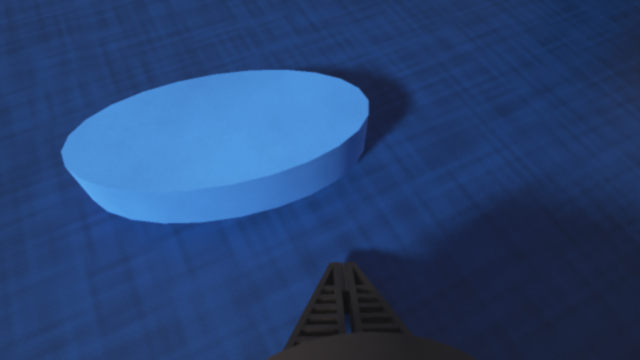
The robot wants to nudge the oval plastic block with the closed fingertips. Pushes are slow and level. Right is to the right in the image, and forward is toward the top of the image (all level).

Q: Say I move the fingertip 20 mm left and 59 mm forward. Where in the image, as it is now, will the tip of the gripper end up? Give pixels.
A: (295, 150)

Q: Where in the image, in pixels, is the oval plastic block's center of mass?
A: (226, 143)

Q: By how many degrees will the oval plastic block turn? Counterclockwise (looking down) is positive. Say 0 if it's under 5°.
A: 19
